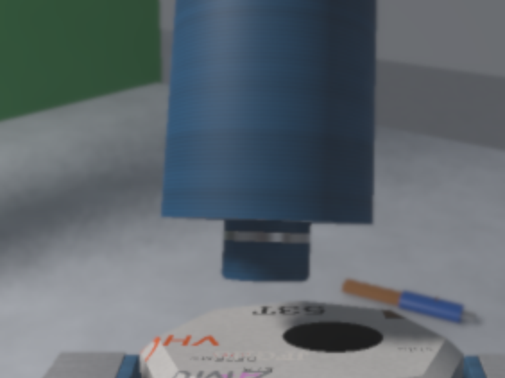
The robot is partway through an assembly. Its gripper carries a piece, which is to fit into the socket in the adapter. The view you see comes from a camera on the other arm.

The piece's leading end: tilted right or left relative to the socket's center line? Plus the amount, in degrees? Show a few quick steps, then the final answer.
Leading end at [265, 279]
30 mm back along its center line: [274, 67]
If it were straight, that would be at [266, 62]
The difference has a component of 6.6 px right
At about 7.04 px/mm, that's 6.6 / 7.04 = 0.9 mm
Its tail end leans asin(0.9 / 30) = 2° that way, so its leading end points left
Answer: left, 2°
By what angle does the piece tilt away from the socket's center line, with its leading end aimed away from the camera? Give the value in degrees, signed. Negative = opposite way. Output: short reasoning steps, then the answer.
If it were straight, the piece would be seen about 78° from end-on
It's seen about 86° from end-on
Its tail end leans 86 - 78 = 8° away from the camera, so its leading end points towards the camera
Answer: -8
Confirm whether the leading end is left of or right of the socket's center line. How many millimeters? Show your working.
Leading end at [265, 279], socket at [332, 336]
Gap along the axis ≈ 7.6 mm
Pushed straight in, it lands at [265, 334]
Its miss has a component of 67.6 px left
Scale that way ≈ 7.27 px/mm
Offset = 67.6 / 7.27 = 9.3 mm
Answer: left, 9.3 mm
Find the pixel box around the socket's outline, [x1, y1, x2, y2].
[282, 321, 383, 352]
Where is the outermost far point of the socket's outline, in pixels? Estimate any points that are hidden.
[330, 321]
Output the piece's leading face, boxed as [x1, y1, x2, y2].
[223, 276, 306, 282]
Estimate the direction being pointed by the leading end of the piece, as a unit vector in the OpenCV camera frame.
[-0.03, 0.99, -0.16]
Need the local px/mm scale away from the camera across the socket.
2.3
